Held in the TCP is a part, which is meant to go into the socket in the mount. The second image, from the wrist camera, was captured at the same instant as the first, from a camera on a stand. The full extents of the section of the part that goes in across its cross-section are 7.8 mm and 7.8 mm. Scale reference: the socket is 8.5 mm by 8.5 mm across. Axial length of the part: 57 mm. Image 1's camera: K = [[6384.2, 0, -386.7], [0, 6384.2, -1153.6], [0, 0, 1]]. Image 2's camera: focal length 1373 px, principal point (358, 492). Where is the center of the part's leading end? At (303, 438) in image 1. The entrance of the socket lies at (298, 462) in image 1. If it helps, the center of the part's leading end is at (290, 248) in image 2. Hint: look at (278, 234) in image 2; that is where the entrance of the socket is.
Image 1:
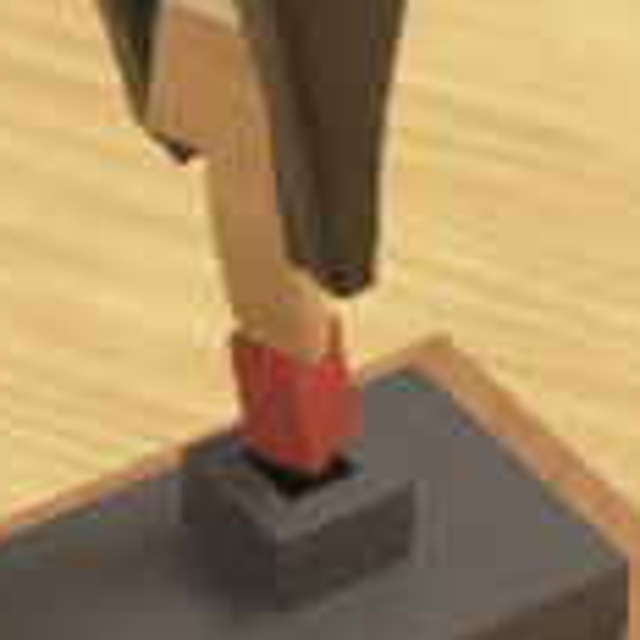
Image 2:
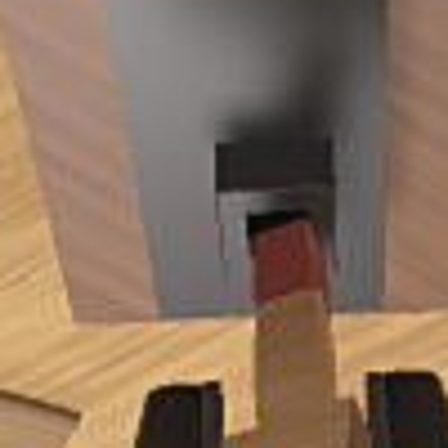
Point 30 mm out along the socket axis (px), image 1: (307, 214)
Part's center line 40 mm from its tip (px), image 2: (297, 438)
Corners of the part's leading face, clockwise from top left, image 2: (252, 235), (305, 216), (326, 261), (275, 279)
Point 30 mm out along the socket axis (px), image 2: (280, 403)
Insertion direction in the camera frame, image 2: [-0.05, -0.81, 0.59]
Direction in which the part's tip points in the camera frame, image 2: [-0.06, -0.68, 0.73]
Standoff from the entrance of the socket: 1 mm
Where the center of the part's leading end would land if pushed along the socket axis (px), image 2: (290, 243)
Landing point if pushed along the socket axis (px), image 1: (303, 447)

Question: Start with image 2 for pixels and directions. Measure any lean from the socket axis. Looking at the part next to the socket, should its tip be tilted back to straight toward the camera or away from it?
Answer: Its tip should be tilted back toward the camera.

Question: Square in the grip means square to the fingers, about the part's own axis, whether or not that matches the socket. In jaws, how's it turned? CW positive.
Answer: -19°

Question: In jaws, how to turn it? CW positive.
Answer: +19°

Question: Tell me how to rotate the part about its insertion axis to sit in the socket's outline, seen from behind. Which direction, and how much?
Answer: Clockwise, 20 degrees

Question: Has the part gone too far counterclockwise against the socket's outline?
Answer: Yes

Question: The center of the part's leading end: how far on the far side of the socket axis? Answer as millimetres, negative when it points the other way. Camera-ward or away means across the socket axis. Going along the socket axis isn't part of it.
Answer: 2

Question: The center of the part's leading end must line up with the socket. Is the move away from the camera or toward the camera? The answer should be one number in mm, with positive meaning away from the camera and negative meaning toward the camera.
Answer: -2
